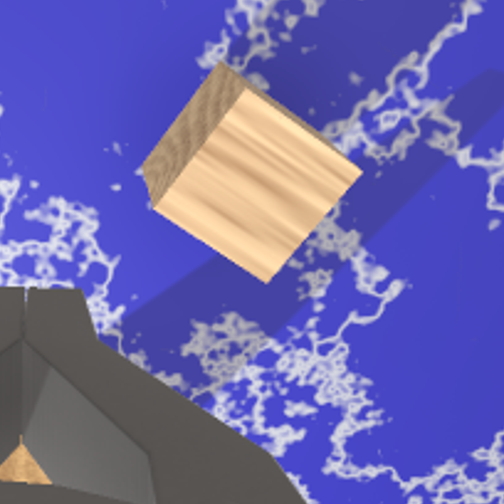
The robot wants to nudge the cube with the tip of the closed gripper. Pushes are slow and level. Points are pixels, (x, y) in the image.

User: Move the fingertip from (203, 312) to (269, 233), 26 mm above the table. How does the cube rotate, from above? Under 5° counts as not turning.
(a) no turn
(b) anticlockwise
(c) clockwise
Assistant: b
